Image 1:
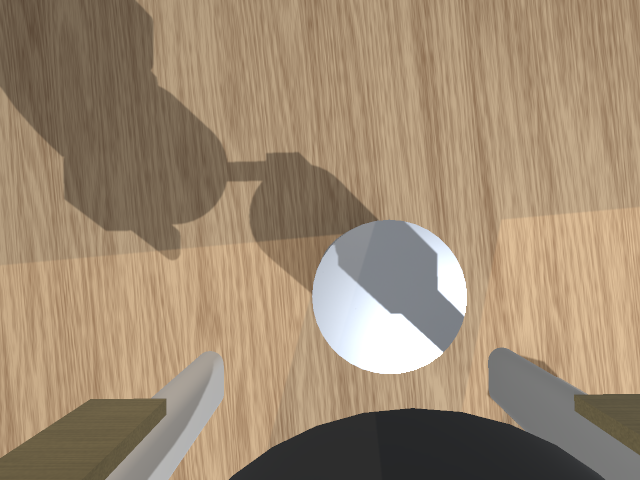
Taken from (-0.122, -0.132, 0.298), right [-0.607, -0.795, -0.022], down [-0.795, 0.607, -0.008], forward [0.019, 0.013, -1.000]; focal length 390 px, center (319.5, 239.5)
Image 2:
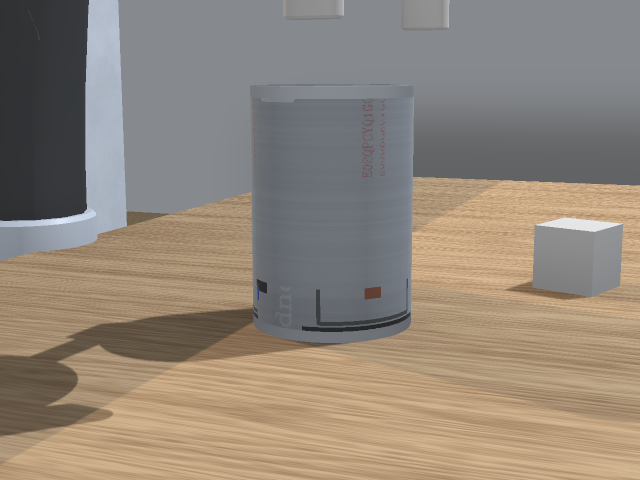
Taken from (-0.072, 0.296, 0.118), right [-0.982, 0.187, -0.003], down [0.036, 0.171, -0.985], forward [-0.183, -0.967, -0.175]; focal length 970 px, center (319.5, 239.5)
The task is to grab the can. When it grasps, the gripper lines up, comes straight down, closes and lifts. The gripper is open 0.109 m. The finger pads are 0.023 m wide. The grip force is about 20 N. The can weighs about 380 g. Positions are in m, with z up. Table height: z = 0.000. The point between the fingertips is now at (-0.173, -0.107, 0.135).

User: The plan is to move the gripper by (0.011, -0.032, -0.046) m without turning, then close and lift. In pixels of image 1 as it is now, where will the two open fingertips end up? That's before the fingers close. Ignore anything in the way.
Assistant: (282, 295) and (487, 292)

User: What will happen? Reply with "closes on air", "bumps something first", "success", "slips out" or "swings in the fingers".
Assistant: success

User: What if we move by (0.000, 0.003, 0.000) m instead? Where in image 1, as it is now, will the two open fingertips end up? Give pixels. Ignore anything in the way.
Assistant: (218, 382) and (480, 379)

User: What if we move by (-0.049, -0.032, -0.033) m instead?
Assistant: (350, 394) and (572, 392)

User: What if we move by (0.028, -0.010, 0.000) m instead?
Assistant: (203, 310) and (465, 306)

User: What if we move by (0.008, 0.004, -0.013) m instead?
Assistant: (214, 360) and (457, 357)
